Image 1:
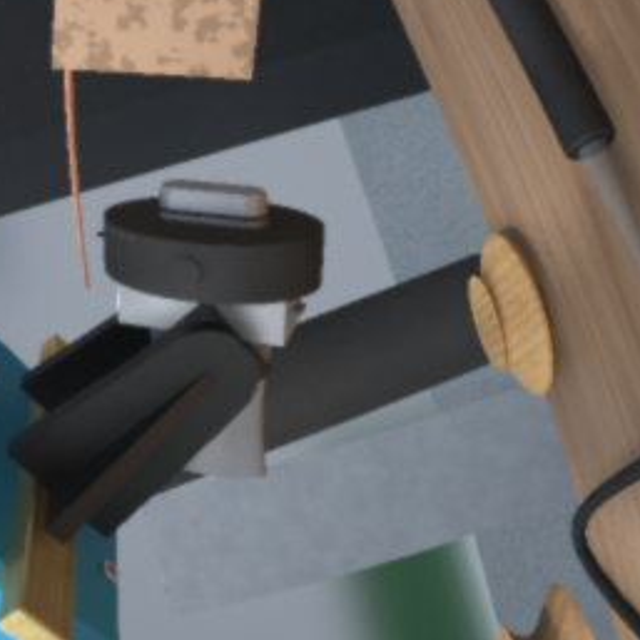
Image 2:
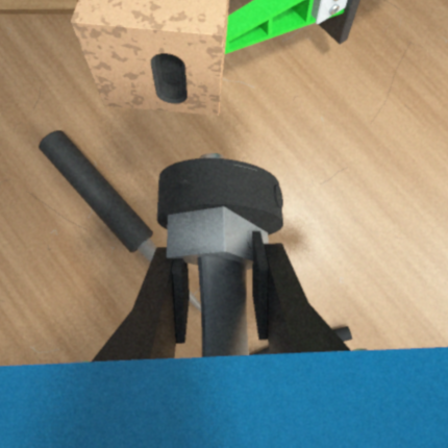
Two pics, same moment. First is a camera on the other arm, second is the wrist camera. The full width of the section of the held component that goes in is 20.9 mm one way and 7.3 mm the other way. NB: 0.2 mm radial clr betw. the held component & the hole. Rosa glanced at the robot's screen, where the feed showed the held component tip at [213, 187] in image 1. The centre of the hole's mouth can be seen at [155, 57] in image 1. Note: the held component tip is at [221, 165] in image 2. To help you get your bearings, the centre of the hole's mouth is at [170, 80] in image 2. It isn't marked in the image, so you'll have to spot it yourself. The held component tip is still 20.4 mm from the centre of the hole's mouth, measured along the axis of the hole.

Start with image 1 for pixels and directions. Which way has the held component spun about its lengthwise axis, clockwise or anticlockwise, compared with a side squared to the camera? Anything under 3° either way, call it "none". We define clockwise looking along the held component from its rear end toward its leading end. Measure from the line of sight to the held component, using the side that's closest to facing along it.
Anticlockwise
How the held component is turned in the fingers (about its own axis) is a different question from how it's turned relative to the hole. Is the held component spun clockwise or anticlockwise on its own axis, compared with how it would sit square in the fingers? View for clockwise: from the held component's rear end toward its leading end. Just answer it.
Anticlockwise
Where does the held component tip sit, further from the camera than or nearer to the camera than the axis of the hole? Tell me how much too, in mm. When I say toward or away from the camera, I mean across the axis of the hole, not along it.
15.2 mm nearer
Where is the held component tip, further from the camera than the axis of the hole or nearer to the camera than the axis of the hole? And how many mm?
15.2 mm nearer
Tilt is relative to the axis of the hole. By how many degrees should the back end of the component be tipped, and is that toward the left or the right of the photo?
4°, toward the left.
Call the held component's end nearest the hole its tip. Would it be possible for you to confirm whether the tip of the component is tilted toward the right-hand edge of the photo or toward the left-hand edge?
It is tilted toward the left-hand edge.
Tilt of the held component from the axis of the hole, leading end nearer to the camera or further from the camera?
Further
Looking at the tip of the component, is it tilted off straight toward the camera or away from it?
Away
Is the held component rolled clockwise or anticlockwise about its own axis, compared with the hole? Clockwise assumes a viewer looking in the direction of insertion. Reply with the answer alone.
Anticlockwise
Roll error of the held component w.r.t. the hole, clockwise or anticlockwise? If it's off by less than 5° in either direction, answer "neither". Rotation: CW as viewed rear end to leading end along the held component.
Anticlockwise
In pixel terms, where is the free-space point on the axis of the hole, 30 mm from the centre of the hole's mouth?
[144, 200]
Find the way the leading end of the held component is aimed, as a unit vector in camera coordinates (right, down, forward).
[0.01, -0.97, -0.26]
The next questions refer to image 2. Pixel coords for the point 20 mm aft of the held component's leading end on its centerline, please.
[223, 236]
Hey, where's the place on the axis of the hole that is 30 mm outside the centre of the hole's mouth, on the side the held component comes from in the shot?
[152, 176]
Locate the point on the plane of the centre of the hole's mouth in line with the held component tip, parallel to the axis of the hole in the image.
[226, 107]
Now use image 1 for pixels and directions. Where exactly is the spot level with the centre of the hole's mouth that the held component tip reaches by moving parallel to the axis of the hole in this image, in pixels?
[224, 80]
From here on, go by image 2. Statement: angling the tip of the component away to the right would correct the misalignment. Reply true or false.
true
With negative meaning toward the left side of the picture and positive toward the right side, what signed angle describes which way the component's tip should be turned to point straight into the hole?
+6°
